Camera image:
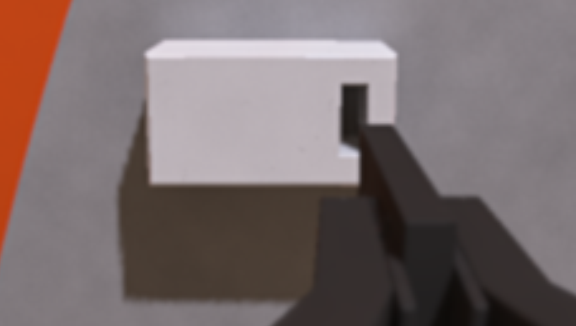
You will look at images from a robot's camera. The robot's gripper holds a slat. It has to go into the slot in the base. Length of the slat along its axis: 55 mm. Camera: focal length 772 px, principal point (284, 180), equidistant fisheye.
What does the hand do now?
It's lined up and straight, so slide it straight in.
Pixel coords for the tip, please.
(374, 168)
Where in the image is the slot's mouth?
(353, 120)
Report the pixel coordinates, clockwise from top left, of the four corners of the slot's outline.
(340, 84), (368, 84), (366, 155), (339, 155)
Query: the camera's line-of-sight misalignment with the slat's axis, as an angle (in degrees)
16
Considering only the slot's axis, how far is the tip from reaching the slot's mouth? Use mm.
Hard to tell from nearly end-on: about 36 to 56 mm. A look from the side would settle it.
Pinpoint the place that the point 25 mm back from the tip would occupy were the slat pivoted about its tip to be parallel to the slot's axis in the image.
(393, 210)
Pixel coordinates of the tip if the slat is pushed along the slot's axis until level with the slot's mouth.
(353, 121)
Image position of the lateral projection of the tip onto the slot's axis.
(374, 166)
